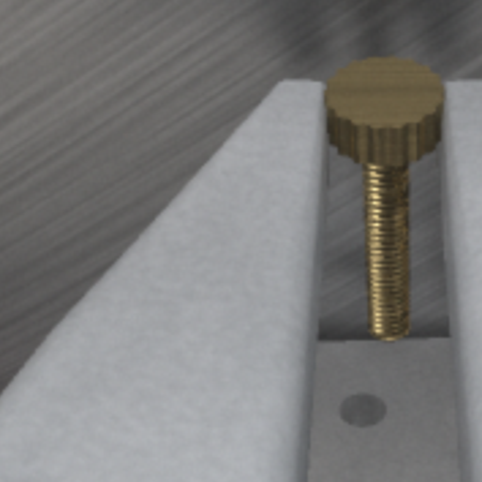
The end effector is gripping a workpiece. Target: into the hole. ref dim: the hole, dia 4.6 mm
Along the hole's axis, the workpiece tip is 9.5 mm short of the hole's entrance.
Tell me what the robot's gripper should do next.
Tilt the workpiece's tail end 6° further from the camera, pivoting on its tip. Move the workpiece 2.6 mm to the left and 2.3 mm nearer to the camera. Then guide it straight in.
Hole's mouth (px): (362, 410)
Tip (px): (389, 327)
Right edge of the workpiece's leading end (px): (409, 327)
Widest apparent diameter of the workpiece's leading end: 41 px
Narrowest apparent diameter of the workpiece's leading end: 30 px
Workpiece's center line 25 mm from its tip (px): (385, 129)
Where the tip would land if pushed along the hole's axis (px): (388, 393)
